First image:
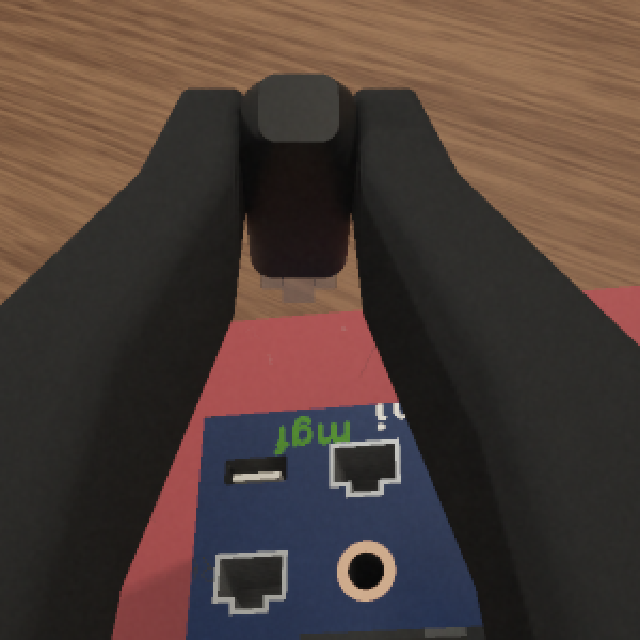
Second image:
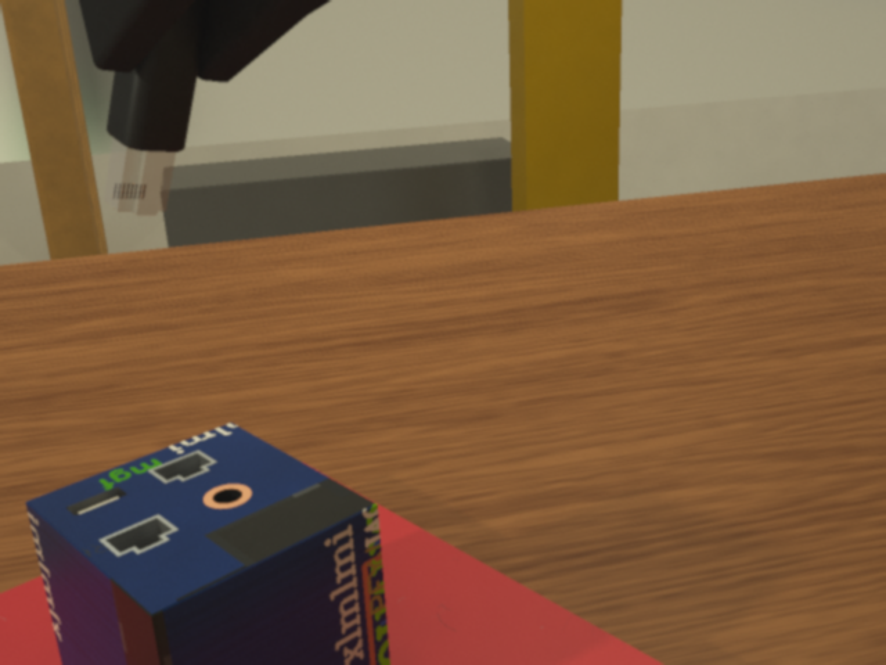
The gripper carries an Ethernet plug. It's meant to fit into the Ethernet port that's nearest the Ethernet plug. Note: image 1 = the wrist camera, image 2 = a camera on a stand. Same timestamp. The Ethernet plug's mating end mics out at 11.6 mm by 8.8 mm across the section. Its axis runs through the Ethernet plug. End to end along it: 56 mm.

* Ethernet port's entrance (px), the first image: (364, 463)
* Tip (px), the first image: (298, 269)
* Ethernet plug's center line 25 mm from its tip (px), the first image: (298, 209)
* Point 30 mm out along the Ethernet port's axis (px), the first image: (337, 389)
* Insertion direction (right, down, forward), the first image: [0.20, 0.67, 0.71]
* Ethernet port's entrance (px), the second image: (182, 466)
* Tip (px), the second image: (135, 206)
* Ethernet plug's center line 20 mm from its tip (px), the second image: (148, 119)
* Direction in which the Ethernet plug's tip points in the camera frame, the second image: [-0.27, 0.89, 0.38]
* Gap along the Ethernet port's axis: 64.2 mm
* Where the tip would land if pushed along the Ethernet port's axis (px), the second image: (176, 462)
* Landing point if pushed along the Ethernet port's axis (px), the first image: (364, 448)

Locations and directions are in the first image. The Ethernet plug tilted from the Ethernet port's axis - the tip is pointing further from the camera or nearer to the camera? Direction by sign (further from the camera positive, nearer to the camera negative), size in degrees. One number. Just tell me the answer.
17

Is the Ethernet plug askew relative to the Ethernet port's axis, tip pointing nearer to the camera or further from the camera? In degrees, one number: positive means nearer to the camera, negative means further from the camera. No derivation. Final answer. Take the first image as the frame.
-17

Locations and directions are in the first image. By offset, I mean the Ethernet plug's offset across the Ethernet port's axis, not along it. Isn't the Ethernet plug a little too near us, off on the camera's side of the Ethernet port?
No

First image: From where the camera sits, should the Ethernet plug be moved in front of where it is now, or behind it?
in front

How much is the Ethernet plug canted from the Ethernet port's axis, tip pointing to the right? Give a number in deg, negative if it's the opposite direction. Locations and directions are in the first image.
-7

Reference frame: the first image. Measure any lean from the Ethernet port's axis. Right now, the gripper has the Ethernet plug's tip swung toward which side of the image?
Left

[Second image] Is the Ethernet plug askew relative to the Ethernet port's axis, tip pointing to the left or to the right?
Left

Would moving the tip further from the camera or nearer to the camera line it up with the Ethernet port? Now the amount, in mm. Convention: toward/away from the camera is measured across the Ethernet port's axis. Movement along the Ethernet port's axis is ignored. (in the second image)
2.8 mm nearer

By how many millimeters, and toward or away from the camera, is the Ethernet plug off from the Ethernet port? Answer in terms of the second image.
2.8 mm away from the camera.
